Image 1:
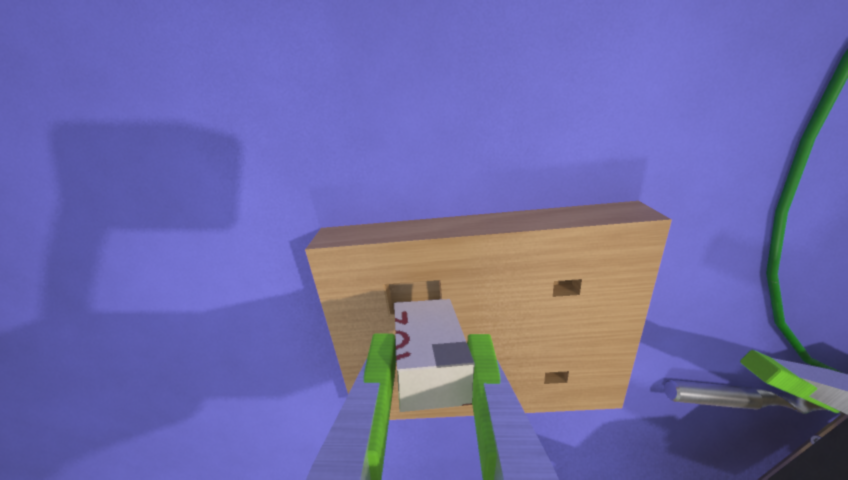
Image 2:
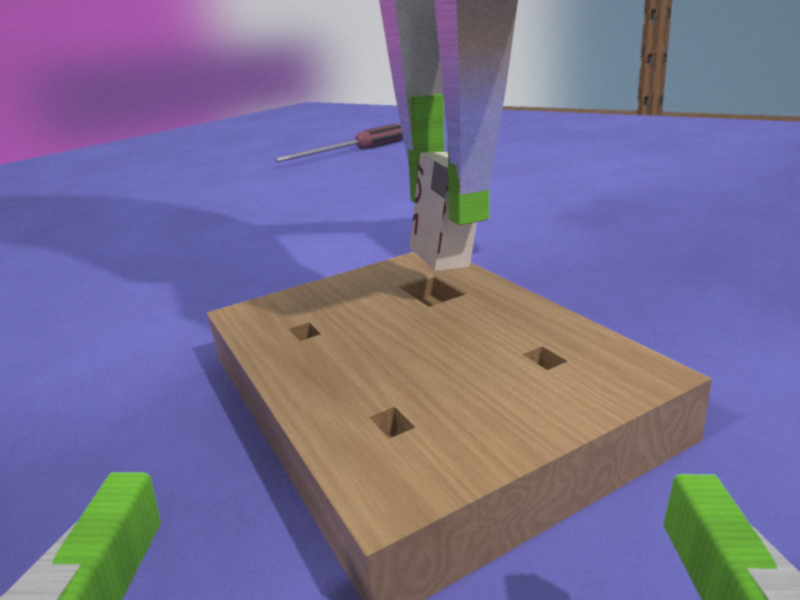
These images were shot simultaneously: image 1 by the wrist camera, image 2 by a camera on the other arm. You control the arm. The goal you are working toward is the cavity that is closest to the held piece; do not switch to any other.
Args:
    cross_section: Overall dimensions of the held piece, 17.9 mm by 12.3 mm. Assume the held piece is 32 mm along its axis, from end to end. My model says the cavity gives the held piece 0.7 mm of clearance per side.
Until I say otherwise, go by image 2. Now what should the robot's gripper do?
Tilt the held piece's tail end 11 degrees left and 3 degrees farther from the camera, pivoting on its tip. Roll it 5 degrees counterclockwise, as seen from its tail end. Shift the held piece 3 mm left and 2 mm farther from the camera. Then slide it straight in.

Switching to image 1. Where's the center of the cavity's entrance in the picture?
(413, 299)

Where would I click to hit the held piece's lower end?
(422, 317)

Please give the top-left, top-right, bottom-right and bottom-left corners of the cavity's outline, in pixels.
(384, 285), (438, 281), (441, 312), (390, 315)

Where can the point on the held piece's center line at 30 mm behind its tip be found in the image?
(435, 383)

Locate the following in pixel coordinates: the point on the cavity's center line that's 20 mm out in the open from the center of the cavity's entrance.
(411, 338)

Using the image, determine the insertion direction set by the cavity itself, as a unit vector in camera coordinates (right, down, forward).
[0.01, -0.44, 0.90]

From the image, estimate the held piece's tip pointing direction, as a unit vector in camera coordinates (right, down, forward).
[-0.11, -0.30, 0.95]

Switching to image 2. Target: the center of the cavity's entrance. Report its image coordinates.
(431, 289)

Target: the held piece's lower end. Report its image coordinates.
(438, 257)

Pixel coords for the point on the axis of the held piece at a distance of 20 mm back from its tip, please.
(447, 197)

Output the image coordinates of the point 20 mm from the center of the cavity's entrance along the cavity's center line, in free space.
(427, 232)

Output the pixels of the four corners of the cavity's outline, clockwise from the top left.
(399, 286), (433, 275), (465, 293), (429, 305)

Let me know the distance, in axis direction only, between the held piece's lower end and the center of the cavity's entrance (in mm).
12 mm

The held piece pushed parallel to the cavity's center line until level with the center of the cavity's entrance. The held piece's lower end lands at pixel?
(441, 292)

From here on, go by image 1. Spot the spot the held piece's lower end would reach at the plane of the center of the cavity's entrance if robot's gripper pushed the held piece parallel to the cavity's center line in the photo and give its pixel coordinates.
(423, 295)

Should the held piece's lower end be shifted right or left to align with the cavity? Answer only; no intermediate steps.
left

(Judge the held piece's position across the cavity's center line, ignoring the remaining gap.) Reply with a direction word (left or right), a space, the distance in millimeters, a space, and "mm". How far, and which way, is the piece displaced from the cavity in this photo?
right 3 mm
